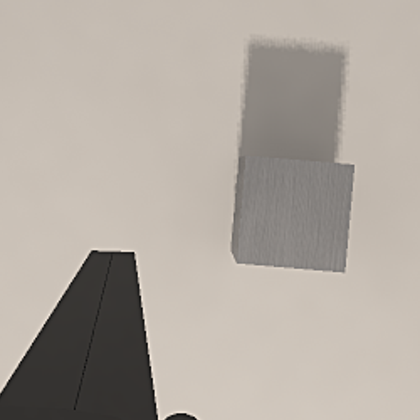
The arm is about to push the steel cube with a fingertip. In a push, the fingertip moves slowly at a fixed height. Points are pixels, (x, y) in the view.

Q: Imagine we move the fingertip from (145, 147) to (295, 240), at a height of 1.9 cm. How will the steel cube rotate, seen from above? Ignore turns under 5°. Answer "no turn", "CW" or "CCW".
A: CCW
